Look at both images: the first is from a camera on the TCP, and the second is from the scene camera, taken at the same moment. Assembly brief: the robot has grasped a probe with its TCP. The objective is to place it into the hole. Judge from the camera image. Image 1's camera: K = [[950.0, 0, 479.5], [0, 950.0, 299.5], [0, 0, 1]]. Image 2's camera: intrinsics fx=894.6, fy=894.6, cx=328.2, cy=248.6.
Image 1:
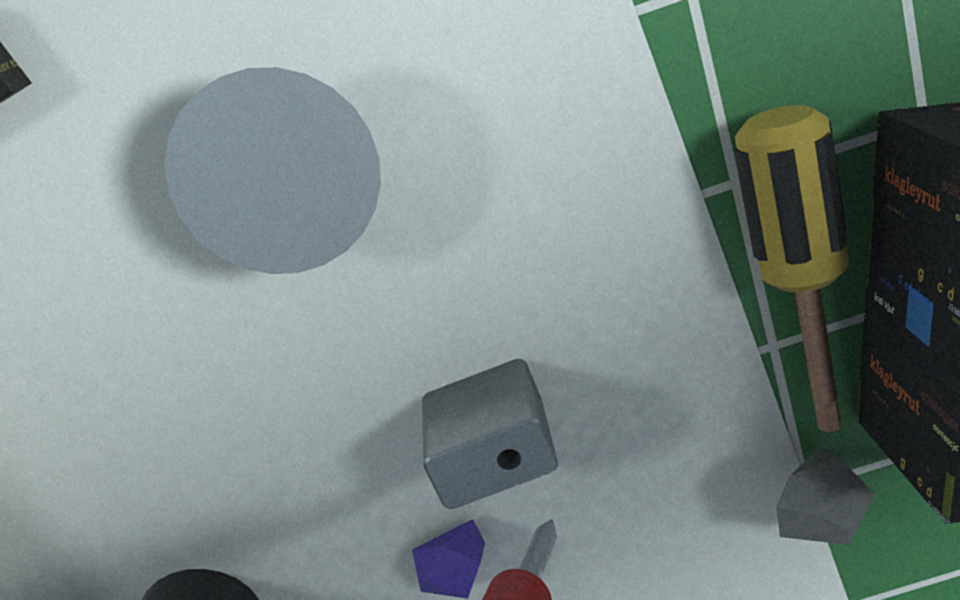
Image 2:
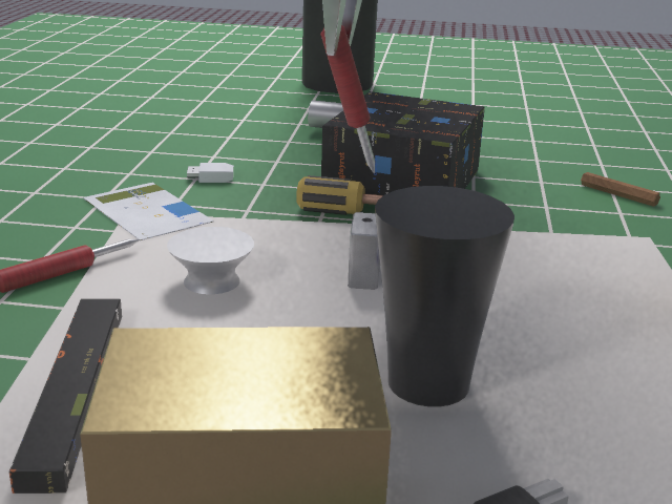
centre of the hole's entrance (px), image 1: (509, 459)
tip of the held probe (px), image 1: (551, 520)
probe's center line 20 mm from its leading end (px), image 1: (534, 561)
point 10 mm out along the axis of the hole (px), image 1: (513, 481)
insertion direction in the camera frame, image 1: [-0.07, -0.39, 0.92]
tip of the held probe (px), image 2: (374, 172)
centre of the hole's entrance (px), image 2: (367, 220)
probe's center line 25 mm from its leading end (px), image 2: (363, 136)
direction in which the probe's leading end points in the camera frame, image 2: [0.27, 0.77, 0.58]
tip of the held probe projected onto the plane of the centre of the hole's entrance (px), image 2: (371, 215)
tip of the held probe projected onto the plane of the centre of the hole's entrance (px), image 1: (537, 457)
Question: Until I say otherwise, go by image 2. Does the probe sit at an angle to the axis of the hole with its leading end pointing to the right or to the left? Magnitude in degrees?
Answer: right, 16°
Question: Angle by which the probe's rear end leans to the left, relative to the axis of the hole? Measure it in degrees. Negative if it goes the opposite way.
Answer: +16
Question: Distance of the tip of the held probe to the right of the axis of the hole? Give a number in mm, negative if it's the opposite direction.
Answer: +2.5
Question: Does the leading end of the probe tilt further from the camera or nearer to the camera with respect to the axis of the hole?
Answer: further
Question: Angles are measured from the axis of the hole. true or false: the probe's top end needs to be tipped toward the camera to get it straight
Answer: false
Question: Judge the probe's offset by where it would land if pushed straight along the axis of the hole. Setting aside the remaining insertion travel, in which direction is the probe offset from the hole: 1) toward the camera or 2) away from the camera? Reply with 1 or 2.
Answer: 2
